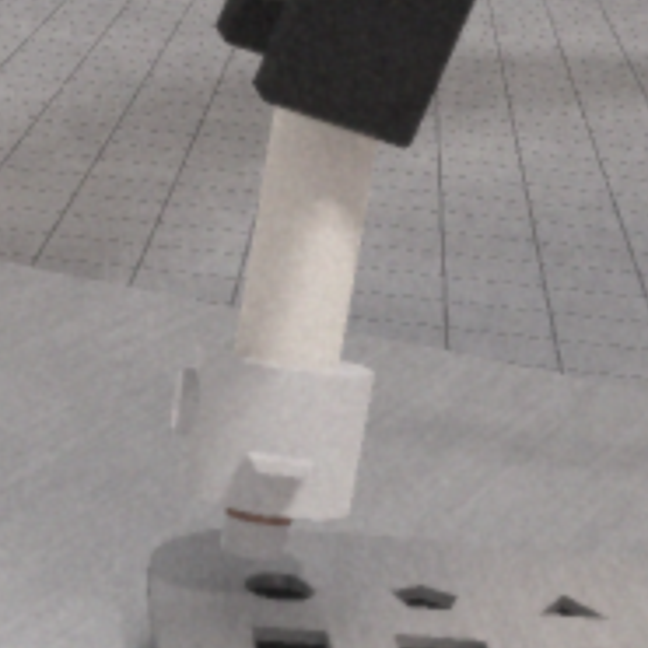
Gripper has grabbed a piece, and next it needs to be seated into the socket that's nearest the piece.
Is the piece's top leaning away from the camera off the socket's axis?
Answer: Yes
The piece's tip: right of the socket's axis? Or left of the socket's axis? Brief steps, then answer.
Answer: Bottom at (252, 552), socket at (279, 586)
Gap along the axis ≈ 3.5 mm
Pushed straight in, it lands at (249, 580)
Its miss has a component of 31.2 px left
Scale that way ≈ 8.89 px/mm
Offset = 31.2 / 8.89 = 3.5 mm
Answer: Left
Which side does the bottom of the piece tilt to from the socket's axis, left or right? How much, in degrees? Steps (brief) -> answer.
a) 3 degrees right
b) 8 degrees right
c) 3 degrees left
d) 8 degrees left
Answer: Bottom at (252, 552)
30 mm back along its center line: (298, 287)
If it were straight, that would be at (284, 293)
The difference has a component of 13.3 px right
At about 9.24 px/mm, that's 13.3 / 9.24 = 1.4 mm
Its top leans asin(1.4 / 30) = 3° that way, so its bottom points left
Answer: c
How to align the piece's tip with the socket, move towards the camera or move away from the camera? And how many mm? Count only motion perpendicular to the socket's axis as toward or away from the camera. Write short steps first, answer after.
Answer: Bottom at (252, 552), socket at (279, 586)
Gap along the axis ≈ 3.5 mm
Pushed straight in, it lands at (249, 580)
Its miss has a component of 2.2 px away from the camera
Scale that way ≈ 3.16 px/mm
Offset = 2.2 / 3.16 = 0.7 mm
Answer: 0.7 mm towards
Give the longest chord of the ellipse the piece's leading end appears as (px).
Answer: 66
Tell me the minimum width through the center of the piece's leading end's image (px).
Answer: 12
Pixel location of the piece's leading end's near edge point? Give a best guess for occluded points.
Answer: (251, 558)
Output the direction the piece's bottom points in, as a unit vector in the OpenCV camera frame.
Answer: [-0.14, 0.96, 0.25]
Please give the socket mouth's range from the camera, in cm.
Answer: 27.8 cm
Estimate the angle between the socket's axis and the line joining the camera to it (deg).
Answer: 69
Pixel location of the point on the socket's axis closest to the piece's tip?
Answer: (283, 558)
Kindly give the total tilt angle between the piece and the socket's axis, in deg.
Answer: 10
